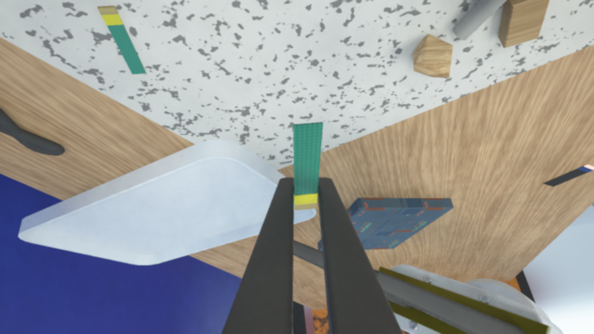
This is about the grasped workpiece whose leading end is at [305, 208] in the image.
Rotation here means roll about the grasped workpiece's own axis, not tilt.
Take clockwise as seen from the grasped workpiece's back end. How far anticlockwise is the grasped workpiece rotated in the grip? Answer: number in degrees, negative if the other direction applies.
6
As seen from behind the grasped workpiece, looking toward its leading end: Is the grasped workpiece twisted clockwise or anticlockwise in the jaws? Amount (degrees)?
6° anticlockwise
